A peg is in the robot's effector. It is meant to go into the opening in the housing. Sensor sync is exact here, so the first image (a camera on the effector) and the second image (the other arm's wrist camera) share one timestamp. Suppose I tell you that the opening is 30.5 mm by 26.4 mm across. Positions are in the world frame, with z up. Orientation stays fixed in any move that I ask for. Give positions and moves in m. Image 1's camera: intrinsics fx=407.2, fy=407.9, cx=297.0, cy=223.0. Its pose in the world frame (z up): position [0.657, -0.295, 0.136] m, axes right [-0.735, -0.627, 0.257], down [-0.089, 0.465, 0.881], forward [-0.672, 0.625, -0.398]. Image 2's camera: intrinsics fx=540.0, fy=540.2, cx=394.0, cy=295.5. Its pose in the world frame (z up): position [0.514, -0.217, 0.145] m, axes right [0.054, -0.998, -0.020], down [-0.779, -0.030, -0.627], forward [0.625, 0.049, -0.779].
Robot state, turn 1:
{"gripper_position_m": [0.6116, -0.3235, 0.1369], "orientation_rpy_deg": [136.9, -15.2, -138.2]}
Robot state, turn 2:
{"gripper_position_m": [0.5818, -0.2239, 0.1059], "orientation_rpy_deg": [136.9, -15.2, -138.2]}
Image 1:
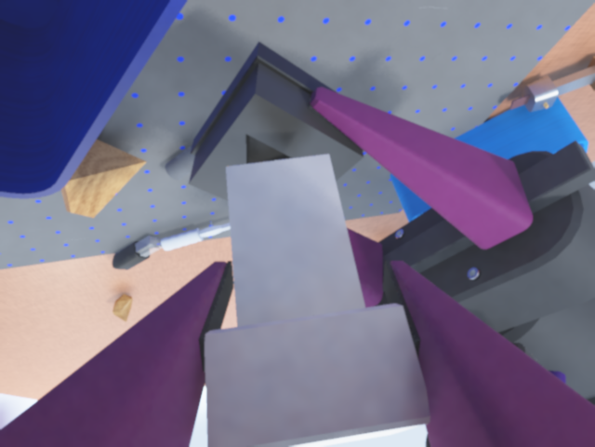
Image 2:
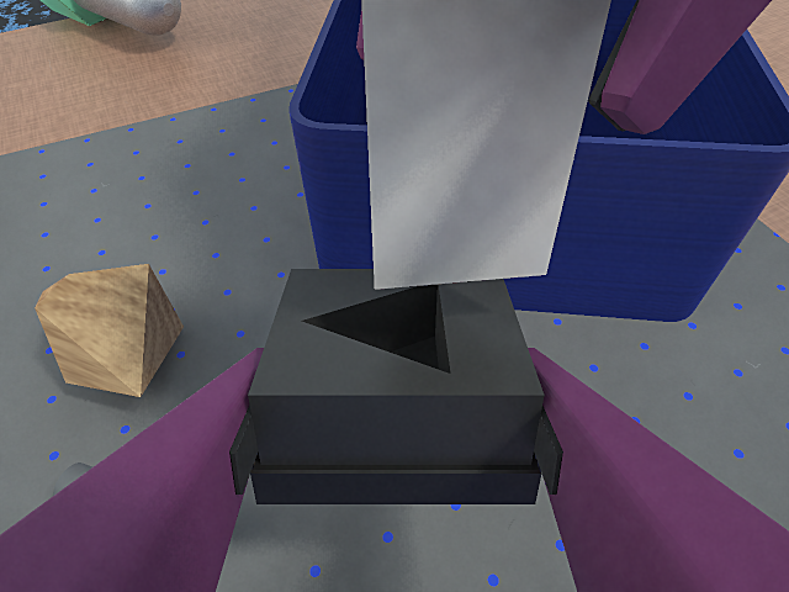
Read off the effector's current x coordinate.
0.5818 m
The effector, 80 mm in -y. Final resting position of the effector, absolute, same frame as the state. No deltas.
[0.5818, -0.3039, 0.1059]
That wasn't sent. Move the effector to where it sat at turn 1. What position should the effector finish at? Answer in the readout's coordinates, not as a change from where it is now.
[0.6116, -0.3235, 0.1369]
